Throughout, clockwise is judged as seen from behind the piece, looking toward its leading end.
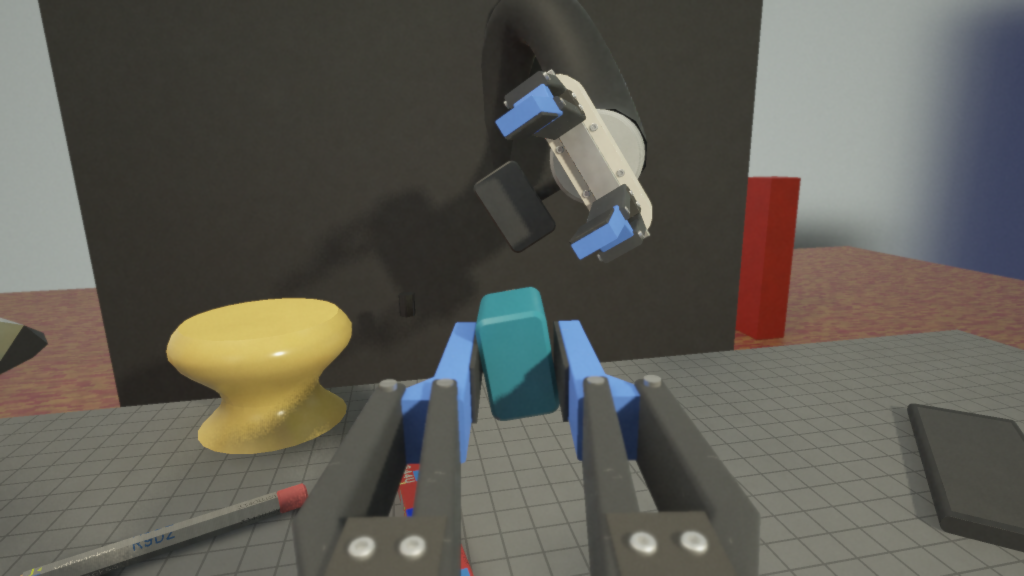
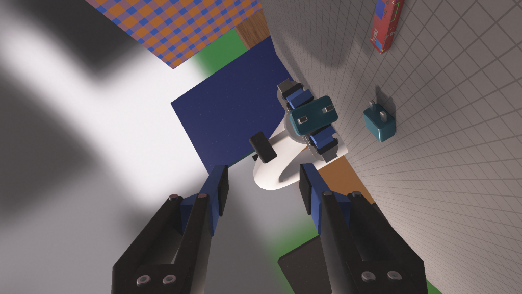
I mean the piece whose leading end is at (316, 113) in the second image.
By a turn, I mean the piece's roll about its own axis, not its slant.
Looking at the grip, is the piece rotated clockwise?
no
